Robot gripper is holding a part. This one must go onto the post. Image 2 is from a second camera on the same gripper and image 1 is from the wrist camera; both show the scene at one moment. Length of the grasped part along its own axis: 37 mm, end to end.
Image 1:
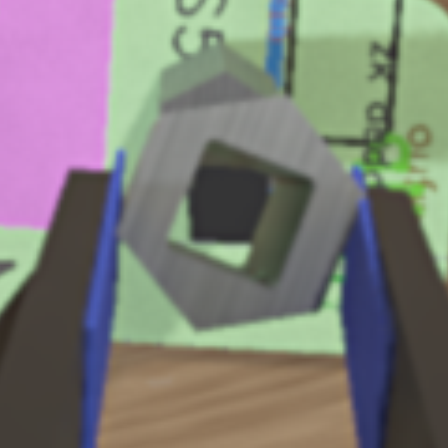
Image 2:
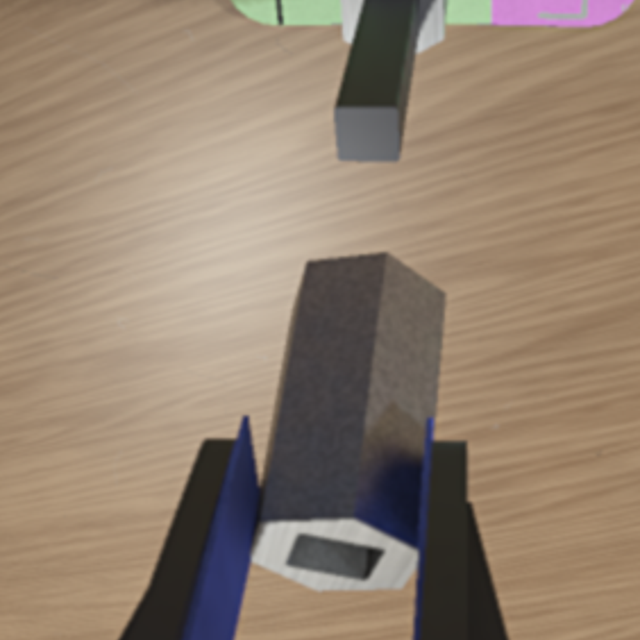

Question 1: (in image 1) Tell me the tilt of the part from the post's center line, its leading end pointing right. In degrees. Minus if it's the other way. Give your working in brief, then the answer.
Leading end at (215, 205)
30 mm back along its center line: (235, 212)
If it were straight, that would be at (223, 278)
The difference has a component of 13.6 px right
At about 11.53 px/mm, that's 13.6 / 11.53 = 1.2 mm
Its back end leans asin(1.2 / 30) = 2° that way, so its leading end points left
Answer: -2
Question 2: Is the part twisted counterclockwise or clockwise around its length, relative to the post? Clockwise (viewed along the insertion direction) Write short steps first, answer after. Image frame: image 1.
Across its leading end, its midline runs from (180, 295) to (249, 115)
Matched to the post, that would run from (209, 301) to (220, 109)
So it's rolled about 18° clockwise
Answer: clockwise
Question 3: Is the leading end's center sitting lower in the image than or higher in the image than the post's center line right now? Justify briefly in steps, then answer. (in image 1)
Leading end at (215, 205), post at (229, 205)
Gap along the axis ≈ 29.8 mm
Pushed straight on, it lands at (209, 152)
Its miss has a component of 53.5 px up in the image
Scale that way ≈ 8.23 px/mm
Offset = 53.5 / 8.23 = 6.5 mm
Answer: higher
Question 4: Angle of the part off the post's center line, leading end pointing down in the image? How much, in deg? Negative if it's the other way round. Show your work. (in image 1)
Leading end at (215, 205)
30 mm back along its center line: (235, 212)
If it were straight, that would be at (223, 278)
The difference has a component of 64.7 px up in the image
At about 11.29 px/mm, that's 64.7 / 11.29 = 5.7 mm
Its back end leans asin(5.7 / 30) = 11° that way, so its leading end points down in the image
Answer: 11
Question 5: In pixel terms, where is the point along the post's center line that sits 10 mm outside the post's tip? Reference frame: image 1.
(232, 224)
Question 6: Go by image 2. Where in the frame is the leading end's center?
(367, 299)
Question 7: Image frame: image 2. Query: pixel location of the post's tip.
(367, 135)
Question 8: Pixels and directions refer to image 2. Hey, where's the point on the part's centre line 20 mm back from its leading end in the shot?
(350, 431)
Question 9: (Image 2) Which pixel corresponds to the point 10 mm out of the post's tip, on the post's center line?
(359, 172)
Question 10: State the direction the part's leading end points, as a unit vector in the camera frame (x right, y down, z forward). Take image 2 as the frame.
[0.04, -0.80, 0.59]
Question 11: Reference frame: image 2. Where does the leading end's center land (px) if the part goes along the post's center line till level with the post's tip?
(388, 170)
